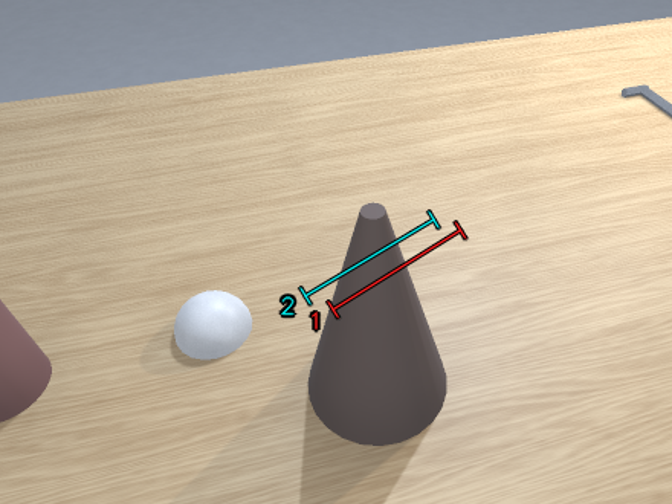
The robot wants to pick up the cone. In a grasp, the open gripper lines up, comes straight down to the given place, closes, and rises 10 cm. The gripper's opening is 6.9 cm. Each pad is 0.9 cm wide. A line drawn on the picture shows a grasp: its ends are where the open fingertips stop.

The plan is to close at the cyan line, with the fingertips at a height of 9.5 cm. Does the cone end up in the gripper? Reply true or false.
true
